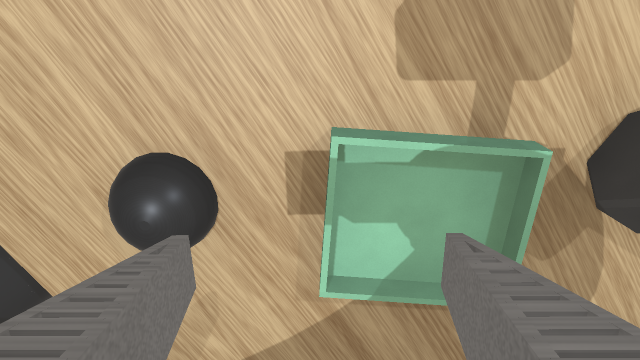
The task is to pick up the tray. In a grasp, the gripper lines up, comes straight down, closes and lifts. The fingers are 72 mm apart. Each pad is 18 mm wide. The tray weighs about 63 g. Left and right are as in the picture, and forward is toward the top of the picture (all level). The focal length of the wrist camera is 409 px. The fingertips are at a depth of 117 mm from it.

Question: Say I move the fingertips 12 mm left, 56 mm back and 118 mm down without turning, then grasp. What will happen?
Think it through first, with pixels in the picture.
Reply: Open fingertips: [243, 234] and [362, 234]
Their height above the table: 17 mm
Way in: clear.
The fingers overlap it by 5 mm from their tips.
Width at the pads: 4 mm
Once gripped, the pads press on it head-on.
Weight: about 63 g
Center of mass: [421, 218], 59 mm horizontally from the middle of where it's gripped
The pads can hold that.
Answer: It's held firmly, and lifts cleanly.

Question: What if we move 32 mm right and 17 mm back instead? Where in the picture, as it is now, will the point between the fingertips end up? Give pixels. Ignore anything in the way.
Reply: [422, 310]

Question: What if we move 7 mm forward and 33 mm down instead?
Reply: [319, 192]

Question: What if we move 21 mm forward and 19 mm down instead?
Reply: [318, 169]

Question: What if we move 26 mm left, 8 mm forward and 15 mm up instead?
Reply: [208, 262]

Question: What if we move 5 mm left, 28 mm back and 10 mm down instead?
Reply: [303, 317]

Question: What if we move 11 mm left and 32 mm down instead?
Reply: [288, 213]

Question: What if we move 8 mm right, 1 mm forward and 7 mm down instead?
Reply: [345, 247]
